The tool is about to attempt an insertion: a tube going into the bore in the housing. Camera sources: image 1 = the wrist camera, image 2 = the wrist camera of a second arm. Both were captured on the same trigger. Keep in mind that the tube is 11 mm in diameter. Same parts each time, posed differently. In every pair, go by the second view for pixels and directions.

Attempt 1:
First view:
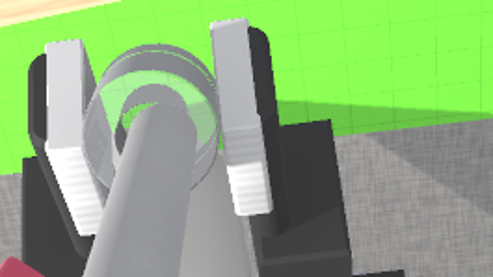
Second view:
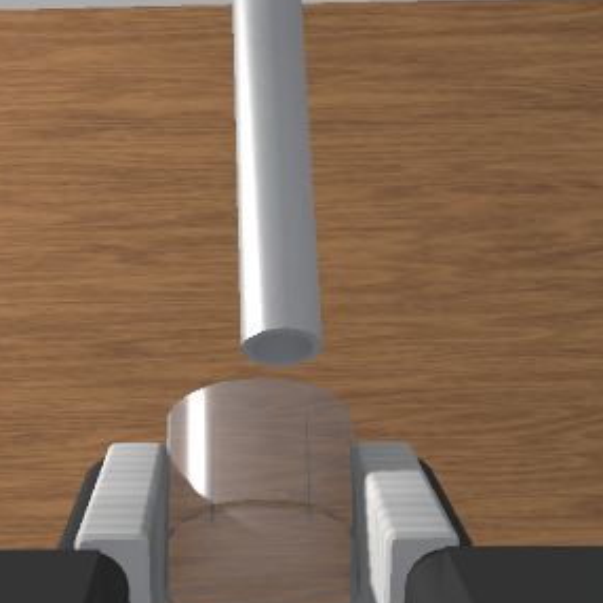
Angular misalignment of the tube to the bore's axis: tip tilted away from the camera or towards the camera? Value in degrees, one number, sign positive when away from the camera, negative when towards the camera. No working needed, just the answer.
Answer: 1
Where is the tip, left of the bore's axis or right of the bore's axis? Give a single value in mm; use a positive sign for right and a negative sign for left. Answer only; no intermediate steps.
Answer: 3.1
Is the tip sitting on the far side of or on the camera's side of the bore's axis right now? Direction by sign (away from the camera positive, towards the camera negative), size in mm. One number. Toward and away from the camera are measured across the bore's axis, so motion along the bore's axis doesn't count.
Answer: 3.3
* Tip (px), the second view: [281, 348]
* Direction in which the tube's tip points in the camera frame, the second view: [0.02, 0.90, -0.43]

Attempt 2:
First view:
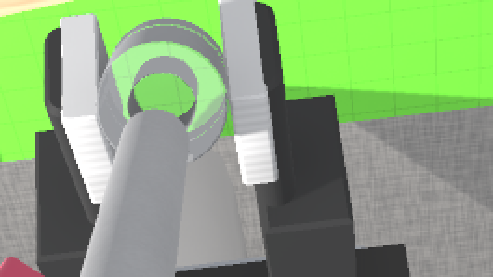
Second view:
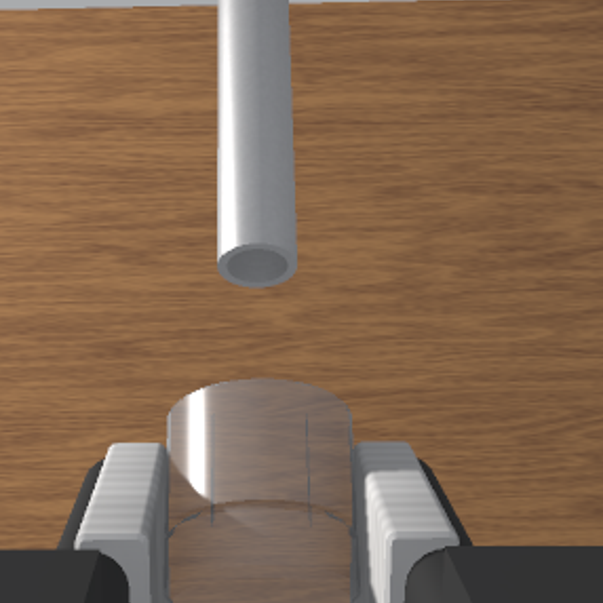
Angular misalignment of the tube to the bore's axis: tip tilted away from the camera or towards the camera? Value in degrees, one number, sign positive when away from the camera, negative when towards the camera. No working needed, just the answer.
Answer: 0
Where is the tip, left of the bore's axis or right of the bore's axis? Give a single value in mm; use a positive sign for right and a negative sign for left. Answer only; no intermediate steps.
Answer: 0.0
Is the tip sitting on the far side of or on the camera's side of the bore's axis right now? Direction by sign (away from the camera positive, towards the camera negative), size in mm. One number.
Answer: 0.0
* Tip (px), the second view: [257, 266]
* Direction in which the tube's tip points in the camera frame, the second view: [0.01, 0.90, -0.43]

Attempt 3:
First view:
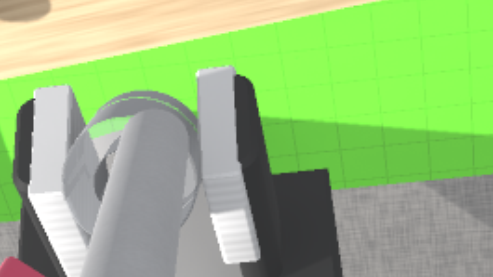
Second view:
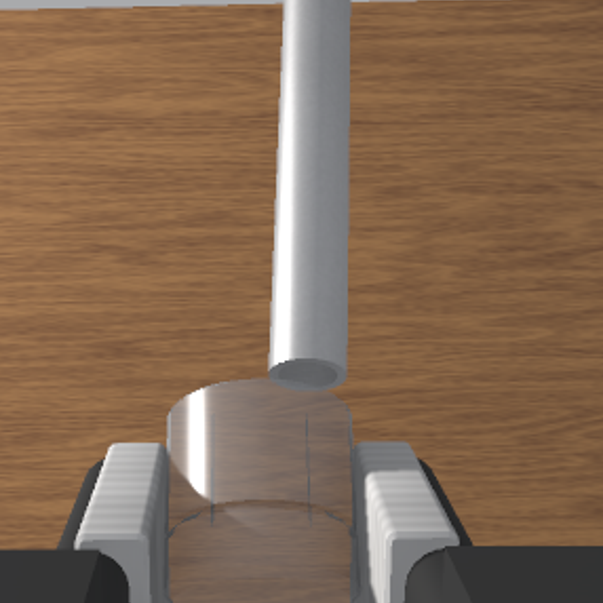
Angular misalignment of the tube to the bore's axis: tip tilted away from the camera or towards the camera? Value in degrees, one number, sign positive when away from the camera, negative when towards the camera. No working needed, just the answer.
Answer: 2
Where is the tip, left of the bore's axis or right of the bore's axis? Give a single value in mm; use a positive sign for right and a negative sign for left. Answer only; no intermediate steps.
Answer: 6.6
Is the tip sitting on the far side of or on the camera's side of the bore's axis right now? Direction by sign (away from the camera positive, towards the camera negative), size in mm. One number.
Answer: 9.7
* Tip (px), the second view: [307, 375]
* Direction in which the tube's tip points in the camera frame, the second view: [-0.04, 0.92, -0.39]

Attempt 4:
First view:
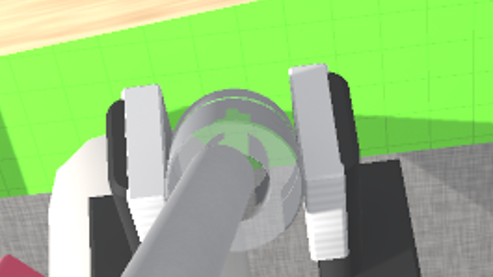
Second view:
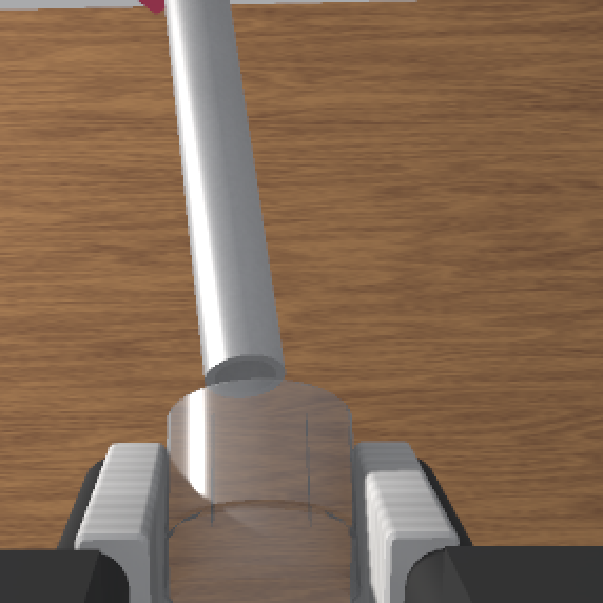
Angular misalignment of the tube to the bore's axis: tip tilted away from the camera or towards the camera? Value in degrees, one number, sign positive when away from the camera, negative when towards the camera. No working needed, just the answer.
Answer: -4
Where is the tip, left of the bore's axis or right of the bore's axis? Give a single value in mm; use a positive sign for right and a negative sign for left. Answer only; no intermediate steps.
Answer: -1.8
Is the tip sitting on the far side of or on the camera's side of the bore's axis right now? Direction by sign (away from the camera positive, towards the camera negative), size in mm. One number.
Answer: 4.7
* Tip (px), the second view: [245, 377]
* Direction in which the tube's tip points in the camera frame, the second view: [0.11, 0.86, -0.50]
